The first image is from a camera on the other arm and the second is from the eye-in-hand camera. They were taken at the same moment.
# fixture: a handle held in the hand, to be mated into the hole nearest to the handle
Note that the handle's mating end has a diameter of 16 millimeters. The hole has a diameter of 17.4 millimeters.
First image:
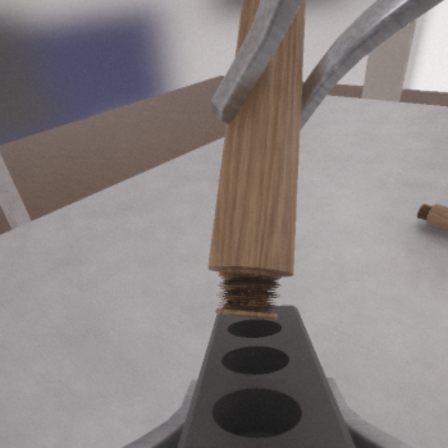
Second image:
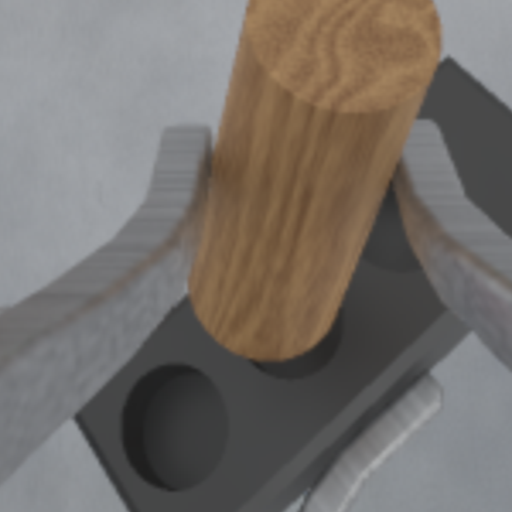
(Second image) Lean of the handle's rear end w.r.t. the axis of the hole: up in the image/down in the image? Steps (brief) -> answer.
Tip at x=256, y=301
50 mm back along its center line: x=298, y=168
If it were straight, that would be at x=149, y=209
The difference has a component of 34.4 px up in the image
At about 9.37 px/mm, that's 34.4 / 9.37 = 3.7 mm
Its rear end leans asin(3.7 / 50) = 4° that way, so its tip points down in the image
=> up
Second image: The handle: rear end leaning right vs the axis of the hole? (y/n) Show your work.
Tip at x=256, y=301
50 mm back along its center line: x=298, y=168
If it were straight, that would be at x=149, y=209
The difference has a component of 144.3 px right
At about 9.14 px/mm, that's 144.3 / 9.14 = 15.8 mm
Its rear end leans asin(15.8 / 50) = 18° that way, so its tip points left
=> yes
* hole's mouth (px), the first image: x=255, y=359
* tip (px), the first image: x=246, y=316
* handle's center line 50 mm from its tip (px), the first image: x=263, y=118
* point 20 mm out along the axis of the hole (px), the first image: x=251, y=283
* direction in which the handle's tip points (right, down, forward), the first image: [-0.09, 1.00, -0.04]
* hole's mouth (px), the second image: x=287, y=318
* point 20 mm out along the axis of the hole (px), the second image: x=258, y=292
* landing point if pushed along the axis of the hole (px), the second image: x=273, y=316
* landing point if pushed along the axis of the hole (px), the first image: x=248, y=361
